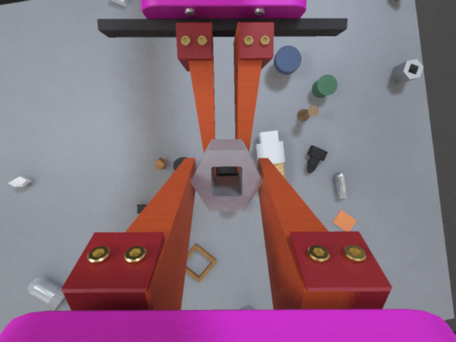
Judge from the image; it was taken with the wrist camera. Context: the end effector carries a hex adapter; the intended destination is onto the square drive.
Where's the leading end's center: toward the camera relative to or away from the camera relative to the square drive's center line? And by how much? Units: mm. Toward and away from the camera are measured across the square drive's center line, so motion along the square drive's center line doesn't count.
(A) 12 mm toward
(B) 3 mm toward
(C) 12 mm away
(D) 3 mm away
A
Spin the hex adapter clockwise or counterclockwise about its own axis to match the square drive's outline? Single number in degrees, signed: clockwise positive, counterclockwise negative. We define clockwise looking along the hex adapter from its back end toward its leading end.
-1
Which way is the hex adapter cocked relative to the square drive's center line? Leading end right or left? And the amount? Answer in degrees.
Right, 2°
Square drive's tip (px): (227, 185)
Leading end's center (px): (226, 164)
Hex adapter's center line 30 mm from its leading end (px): (226, 180)
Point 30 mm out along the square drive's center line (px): (229, 206)
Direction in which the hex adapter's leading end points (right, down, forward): [0.00, -0.25, 0.97]
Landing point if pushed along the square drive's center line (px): (226, 164)
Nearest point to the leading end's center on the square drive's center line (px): (227, 185)
